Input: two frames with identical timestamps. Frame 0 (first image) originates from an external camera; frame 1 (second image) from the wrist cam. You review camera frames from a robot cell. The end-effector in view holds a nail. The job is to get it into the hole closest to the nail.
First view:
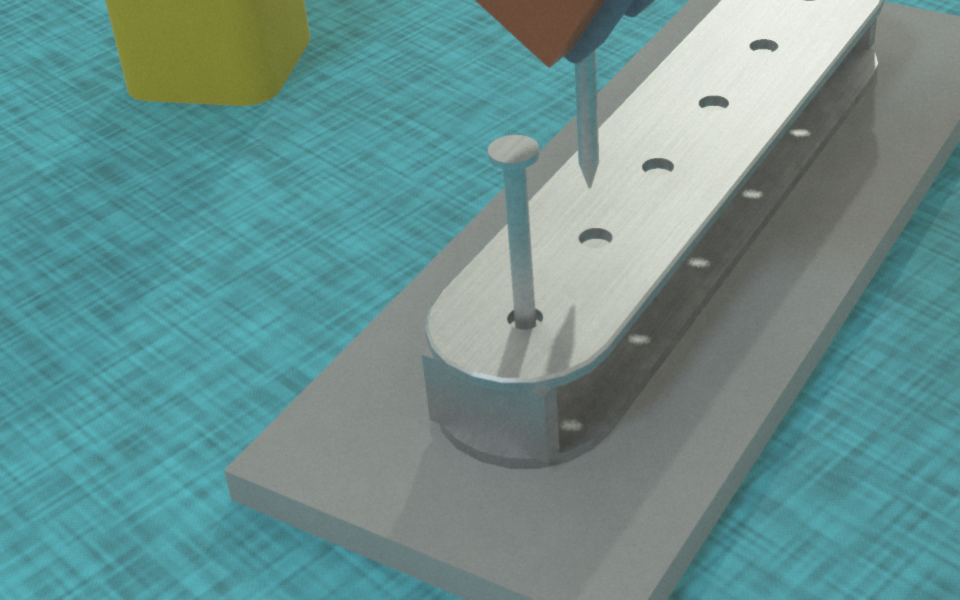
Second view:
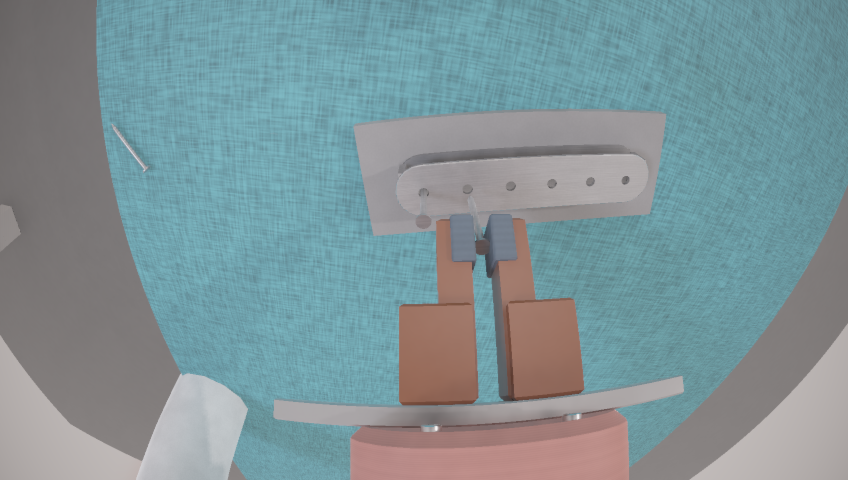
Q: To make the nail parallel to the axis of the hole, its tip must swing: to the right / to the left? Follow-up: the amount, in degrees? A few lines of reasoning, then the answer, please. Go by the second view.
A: Tip at (469, 195)
30 mm back along its center line: (479, 233)
If it were straight, that would be at (479, 233)
The difference has a component of 0.3 px to the left
At about 2.93 px/mm, that's 0.3 / 2.93 = 0.1 mm
Its tail end leans asin(0.1 / 30) = 0° that way
Answer: 0°
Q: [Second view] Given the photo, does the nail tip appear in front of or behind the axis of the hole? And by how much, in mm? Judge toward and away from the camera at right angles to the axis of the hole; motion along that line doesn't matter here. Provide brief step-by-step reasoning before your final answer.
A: The second view: tip at (469, 195), hole at (467, 189)
The first view: tip at (589, 187), hole at (595, 237)
Let g be the gap along the axis, d the offset away from the second view's camera, and s the offset to the right in the second view
s ≈ 0.2 mm
In the second view it looks 2.8 mm out along the axis: 0.42 g + 0.91 d = 2.8
In the first view it looks 6.6 mm out along the axis: 0.81 g - 0.18 d + 0.56 s = 6.6
Solving: g = 7.9 mm, d = -0.6 mm
Answer: 0.6 mm in front
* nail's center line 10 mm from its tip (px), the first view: (587, 123)
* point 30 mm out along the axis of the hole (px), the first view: (589, 40)
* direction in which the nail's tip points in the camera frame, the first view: [0.07, 0.78, 0.62]
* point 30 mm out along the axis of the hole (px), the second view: (476, 223)
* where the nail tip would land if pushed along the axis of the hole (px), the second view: (467, 187)
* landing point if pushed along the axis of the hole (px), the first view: (591, 236)
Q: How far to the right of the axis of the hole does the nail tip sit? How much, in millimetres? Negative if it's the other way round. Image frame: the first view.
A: -0.6
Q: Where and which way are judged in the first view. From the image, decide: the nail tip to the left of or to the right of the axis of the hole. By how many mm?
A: 0.6 mm left
